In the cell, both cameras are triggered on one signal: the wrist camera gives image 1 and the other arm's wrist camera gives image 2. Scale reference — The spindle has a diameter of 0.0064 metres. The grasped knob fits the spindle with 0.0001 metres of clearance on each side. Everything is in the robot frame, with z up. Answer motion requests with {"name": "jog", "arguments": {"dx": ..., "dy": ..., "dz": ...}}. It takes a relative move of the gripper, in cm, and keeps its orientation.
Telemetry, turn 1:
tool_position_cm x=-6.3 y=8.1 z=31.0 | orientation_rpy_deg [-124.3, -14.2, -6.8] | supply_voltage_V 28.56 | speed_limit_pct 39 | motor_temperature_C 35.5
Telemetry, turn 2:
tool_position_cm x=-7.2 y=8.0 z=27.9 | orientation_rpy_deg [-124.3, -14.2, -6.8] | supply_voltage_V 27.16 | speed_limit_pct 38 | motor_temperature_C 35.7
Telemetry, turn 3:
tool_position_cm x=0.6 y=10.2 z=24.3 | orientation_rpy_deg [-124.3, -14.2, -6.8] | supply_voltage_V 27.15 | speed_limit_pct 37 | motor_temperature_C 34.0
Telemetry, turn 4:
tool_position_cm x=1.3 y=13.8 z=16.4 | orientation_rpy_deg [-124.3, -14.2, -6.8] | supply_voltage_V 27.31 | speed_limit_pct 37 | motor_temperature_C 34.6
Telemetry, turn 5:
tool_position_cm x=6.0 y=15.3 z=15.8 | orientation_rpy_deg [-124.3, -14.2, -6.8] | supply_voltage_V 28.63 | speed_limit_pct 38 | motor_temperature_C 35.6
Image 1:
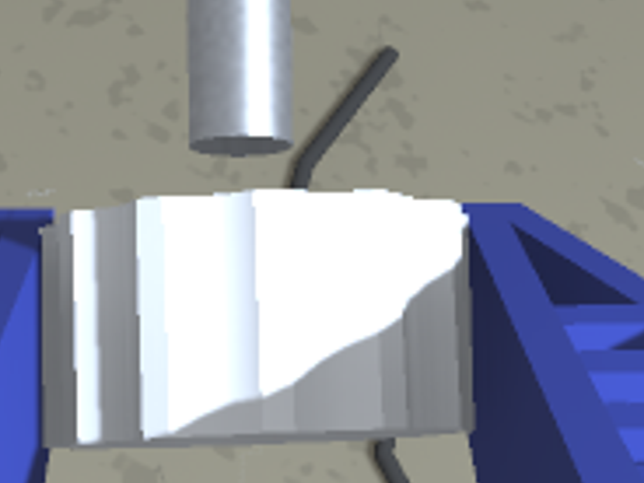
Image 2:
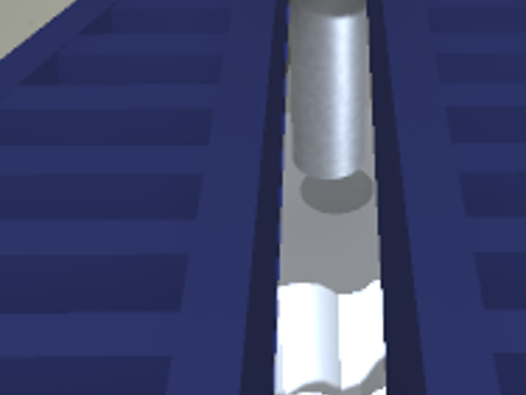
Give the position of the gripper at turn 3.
x=0.6 y=10.2 z=24.3
